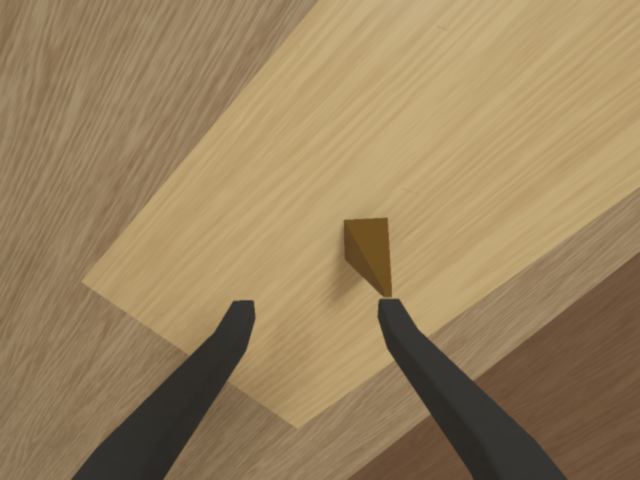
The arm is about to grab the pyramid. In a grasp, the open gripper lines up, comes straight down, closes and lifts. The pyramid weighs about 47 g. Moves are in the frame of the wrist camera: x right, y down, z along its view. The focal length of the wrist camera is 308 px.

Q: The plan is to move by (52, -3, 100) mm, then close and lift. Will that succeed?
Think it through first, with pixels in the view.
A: Open fingertips: (349, 276) and (420, 275)
Their height above the table: 47 mm
Way in: clear.
The fingers overlap it by 24 mm from their tips.
Width at the pads: 21 mm
Once gripped, the pads press on it about 15° from head-on.
Weight: about 47 g
Center of mass: (370, 251), 9 mm horizontally from the middle of where it's gripped
The pads can hold that.
Answer: Yes.

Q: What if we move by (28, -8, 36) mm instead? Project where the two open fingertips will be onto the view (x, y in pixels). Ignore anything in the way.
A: (317, 282) and (414, 281)

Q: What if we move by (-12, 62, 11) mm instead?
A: (235, 433) and (349, 431)
